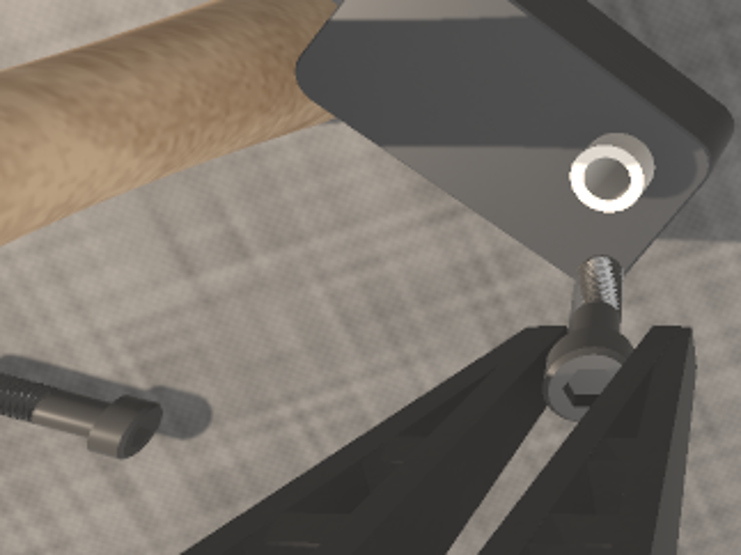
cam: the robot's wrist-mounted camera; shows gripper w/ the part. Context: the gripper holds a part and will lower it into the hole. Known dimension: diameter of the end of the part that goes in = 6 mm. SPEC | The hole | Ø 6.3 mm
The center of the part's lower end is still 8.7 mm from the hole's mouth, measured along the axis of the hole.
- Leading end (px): [599, 274]
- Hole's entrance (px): [607, 179]
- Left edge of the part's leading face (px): [576, 277]
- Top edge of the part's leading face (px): [597, 254]
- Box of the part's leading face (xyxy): [575, 254, 623, 293]
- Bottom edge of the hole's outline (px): [609, 200]
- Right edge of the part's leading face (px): [622, 270]
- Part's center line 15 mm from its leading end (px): [594, 330]
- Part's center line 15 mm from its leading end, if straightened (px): [560, 329]
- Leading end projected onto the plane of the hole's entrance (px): [618, 247]
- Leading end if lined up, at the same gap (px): [587, 201]
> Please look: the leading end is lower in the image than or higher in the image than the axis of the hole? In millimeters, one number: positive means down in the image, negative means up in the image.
+10
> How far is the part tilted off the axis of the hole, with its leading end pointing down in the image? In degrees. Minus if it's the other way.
-2
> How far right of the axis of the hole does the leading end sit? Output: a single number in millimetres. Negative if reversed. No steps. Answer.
+1
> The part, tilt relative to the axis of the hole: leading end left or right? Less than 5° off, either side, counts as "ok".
Left
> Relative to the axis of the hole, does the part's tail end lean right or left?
Right
